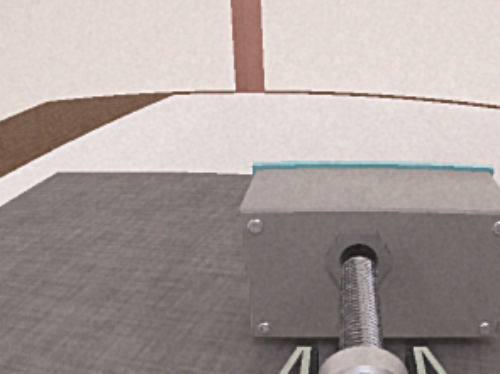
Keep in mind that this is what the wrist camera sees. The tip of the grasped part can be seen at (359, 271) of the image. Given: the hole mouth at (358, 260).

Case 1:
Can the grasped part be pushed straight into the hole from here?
Yes. It's lined up and straight, so guide it straight in.

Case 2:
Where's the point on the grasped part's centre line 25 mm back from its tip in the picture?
(360, 312)

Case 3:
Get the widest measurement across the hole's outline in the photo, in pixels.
38

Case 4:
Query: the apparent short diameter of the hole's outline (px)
33

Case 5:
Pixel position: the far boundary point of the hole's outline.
(359, 277)

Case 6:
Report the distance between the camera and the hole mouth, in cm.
19.5 cm

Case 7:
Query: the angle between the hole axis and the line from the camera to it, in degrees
27

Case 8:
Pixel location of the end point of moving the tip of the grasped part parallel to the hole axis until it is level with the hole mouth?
(358, 261)
